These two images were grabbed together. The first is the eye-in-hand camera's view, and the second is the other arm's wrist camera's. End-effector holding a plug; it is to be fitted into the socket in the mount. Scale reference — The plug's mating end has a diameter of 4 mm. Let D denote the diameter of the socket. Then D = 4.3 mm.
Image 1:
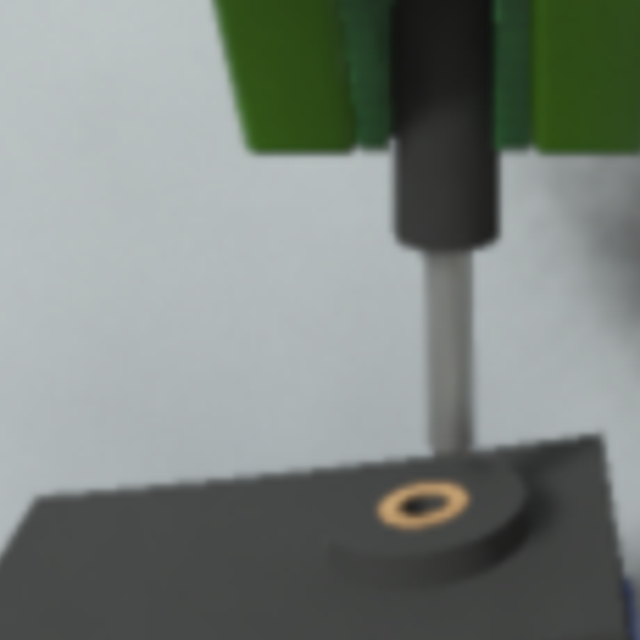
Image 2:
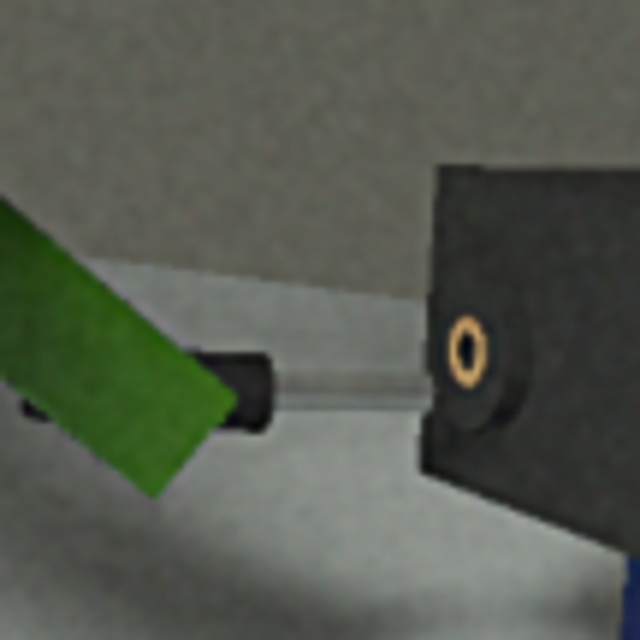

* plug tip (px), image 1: (450, 449)
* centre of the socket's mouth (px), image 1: (423, 504)
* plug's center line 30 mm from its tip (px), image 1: (445, 83)
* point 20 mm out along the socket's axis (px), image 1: (378, 266)
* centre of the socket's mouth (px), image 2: (467, 351)
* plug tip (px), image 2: (432, 393)
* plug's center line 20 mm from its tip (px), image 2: (244, 392)
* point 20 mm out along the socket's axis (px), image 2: (288, 354)
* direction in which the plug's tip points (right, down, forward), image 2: [0.96, -0.02, 0.29]
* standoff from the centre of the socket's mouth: 2.3 mm
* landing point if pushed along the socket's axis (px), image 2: (453, 392)
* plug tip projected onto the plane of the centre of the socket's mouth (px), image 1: (455, 474)

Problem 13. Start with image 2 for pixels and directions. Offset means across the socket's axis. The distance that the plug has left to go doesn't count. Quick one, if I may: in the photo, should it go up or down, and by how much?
Up, 4.2 mm

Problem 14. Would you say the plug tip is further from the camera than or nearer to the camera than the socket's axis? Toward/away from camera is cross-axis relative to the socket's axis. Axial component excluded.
further

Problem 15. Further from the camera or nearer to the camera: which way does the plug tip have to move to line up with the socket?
nearer

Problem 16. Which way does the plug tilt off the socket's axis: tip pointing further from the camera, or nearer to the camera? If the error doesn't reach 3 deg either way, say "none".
nearer

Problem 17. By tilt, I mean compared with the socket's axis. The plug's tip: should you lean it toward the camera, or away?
away

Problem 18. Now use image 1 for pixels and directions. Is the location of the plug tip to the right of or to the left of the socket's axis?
right

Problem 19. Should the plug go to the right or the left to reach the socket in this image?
The left

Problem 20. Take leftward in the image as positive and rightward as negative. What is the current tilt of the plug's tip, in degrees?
8°
